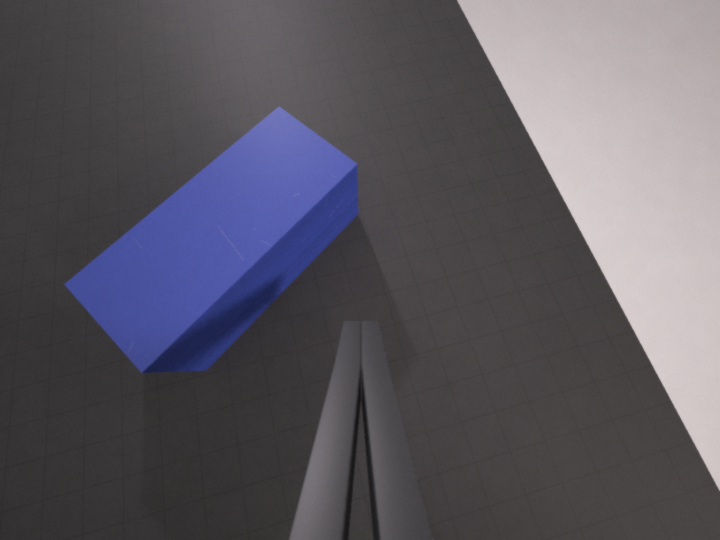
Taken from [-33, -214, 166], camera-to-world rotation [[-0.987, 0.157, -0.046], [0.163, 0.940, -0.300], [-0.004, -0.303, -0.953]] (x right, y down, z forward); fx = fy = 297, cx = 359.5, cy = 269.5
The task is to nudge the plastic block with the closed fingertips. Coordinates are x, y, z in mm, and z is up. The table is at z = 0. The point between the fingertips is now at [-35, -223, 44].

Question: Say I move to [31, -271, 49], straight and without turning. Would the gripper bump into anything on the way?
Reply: Yes.

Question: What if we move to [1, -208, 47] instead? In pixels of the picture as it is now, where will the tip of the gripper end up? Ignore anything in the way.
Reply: [273, 397]

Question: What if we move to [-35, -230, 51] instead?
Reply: [358, 319]

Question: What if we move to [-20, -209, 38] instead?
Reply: [331, 383]
